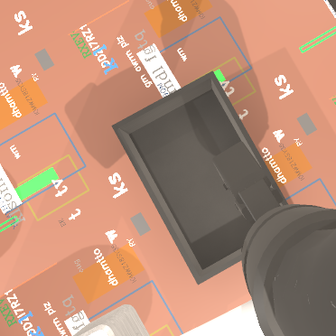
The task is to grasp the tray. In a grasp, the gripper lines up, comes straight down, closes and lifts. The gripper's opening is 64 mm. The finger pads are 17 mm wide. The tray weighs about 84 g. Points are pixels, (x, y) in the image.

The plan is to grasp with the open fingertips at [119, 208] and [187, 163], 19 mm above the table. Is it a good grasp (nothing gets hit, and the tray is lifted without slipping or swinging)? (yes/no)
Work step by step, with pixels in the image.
Way in: clear.
The fingers overlap it by 17 mm from their tips.
Width at the pads: 4 mm
Once gripped, the pads press on it head-on.
Weight: about 84 g
Center of mass: [206, 177], 44 mm horizontally from the middle of where it's gripped
The pads can hold that.
Answer: yes
